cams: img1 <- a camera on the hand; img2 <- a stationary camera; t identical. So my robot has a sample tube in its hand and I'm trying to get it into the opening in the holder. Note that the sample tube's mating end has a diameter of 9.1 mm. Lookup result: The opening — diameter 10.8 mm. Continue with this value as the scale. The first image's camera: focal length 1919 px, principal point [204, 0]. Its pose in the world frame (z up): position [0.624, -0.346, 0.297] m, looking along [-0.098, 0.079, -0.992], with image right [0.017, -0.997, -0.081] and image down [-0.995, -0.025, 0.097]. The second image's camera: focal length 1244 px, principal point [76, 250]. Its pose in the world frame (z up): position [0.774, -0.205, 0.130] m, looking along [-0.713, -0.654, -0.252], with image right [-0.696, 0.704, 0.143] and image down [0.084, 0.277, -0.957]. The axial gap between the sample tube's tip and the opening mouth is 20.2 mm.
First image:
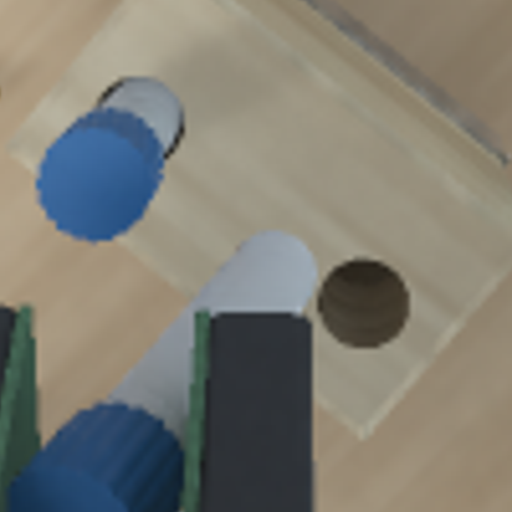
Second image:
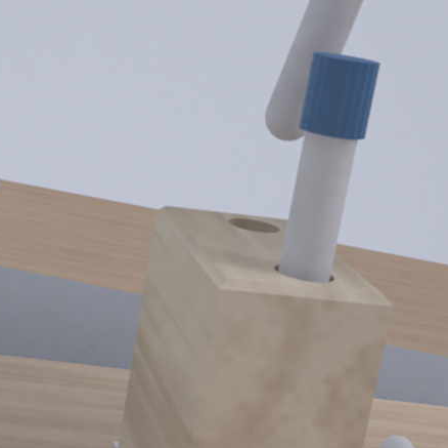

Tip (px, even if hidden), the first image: [282, 262]
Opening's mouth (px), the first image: [363, 304]
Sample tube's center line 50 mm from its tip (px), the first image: [143, 440]
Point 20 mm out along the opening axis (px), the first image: [364, 351]
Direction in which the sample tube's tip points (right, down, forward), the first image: [0.27, -0.16, 0.95]
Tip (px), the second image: [280, 138]
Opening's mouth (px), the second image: [253, 225]
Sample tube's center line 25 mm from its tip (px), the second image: [331, 13]
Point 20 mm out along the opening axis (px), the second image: [271, 129]
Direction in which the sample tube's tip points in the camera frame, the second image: [-0.32, 0.89, 0.32]
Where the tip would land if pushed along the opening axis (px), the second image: [261, 240]
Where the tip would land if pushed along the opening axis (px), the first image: [289, 222]
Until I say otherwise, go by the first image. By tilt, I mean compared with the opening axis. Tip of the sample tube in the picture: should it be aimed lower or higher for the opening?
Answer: lower
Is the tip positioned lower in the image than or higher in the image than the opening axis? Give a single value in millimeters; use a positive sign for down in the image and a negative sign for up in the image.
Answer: -9.6
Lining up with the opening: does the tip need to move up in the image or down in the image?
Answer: Down
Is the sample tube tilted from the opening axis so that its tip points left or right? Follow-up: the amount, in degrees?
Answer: Right, 11°
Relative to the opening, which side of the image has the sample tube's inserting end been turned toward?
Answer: Right
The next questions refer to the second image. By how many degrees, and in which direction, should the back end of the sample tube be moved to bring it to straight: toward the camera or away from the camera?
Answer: 3°, away from the camera
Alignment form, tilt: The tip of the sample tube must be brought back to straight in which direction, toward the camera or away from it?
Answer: The tip must be brought back 3° toward the camera.
